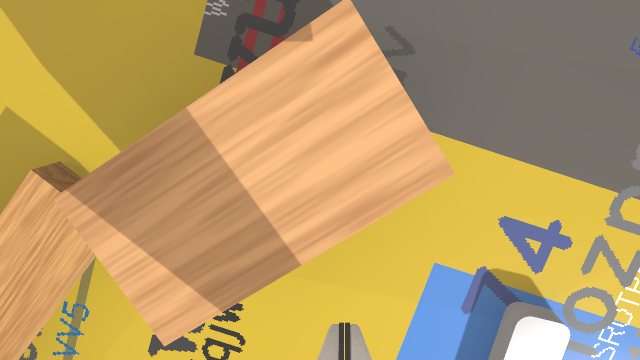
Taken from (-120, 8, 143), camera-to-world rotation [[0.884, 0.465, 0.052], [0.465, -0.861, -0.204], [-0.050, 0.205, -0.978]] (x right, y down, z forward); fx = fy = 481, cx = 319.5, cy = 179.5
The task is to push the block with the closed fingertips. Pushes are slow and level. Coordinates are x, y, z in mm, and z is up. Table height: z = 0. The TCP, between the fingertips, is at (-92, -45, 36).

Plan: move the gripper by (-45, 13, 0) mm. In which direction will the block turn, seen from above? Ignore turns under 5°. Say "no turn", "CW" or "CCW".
CW

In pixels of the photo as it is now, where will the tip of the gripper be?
(200, 199)

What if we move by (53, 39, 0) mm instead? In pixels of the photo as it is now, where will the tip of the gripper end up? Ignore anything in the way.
(629, 299)

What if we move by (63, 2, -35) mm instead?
(520, 358)

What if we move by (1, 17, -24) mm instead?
(376, 241)

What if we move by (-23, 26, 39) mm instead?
(291, 254)

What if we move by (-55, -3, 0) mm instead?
(132, 238)
